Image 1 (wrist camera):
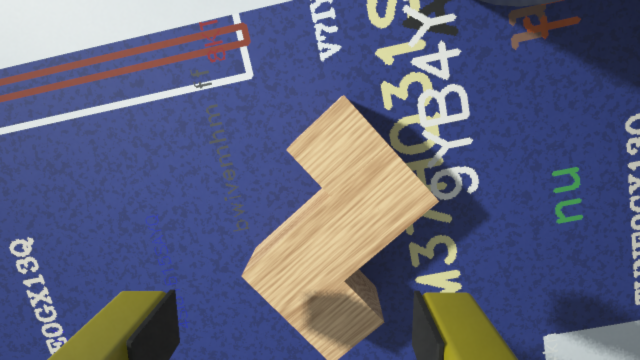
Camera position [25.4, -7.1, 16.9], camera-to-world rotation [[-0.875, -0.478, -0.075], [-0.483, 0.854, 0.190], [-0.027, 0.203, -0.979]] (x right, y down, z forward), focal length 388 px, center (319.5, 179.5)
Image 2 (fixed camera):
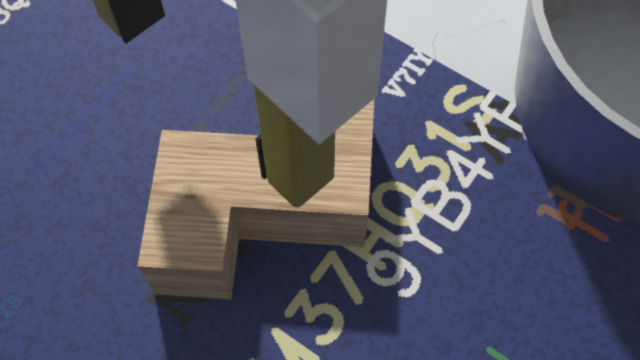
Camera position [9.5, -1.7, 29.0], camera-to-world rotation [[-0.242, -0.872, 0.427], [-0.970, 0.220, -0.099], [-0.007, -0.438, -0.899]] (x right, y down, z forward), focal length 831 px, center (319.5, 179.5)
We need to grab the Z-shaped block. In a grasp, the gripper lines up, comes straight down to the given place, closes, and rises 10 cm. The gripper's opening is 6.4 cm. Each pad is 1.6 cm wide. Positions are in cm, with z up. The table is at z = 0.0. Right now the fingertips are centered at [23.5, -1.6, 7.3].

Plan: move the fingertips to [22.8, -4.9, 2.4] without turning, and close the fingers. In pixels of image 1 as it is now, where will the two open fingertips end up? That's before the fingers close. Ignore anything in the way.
[279, 185] and [446, 185]

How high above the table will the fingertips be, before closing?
2.4 cm

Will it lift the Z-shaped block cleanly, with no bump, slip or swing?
Yes

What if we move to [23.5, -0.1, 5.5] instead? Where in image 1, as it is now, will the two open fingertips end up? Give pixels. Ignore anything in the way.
[180, 322] and [376, 323]
